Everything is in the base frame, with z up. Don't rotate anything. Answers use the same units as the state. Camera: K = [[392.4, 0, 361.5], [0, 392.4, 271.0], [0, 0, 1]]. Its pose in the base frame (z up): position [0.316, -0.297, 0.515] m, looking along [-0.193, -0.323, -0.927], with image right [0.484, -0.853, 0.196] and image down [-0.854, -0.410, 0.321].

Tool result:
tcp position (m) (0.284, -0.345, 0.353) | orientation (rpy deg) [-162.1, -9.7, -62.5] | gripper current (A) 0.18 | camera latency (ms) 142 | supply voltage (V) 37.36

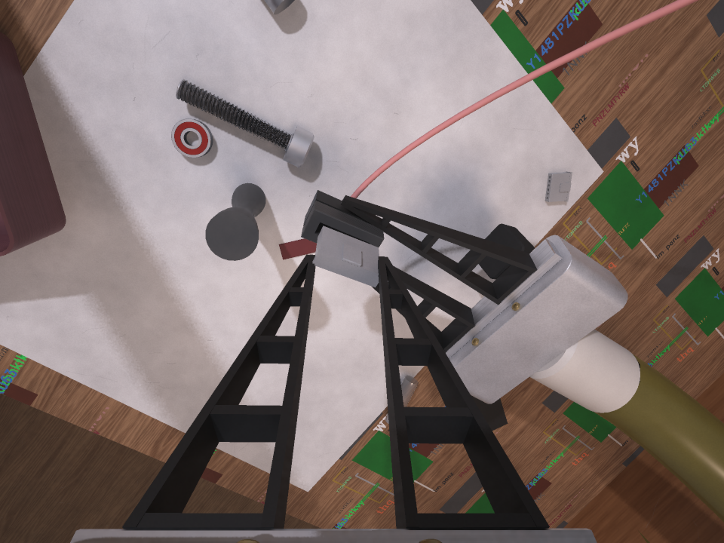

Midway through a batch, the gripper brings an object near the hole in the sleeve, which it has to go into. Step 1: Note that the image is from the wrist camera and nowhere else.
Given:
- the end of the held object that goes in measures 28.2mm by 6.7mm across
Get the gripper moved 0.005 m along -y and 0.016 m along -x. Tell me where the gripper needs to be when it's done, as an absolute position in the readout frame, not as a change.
(0.268, -0.350, 0.353)
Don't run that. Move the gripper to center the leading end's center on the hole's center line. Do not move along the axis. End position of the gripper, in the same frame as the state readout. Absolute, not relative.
(0.274, -0.347, 0.349)
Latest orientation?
[-162.1, -9.7, -62.5]
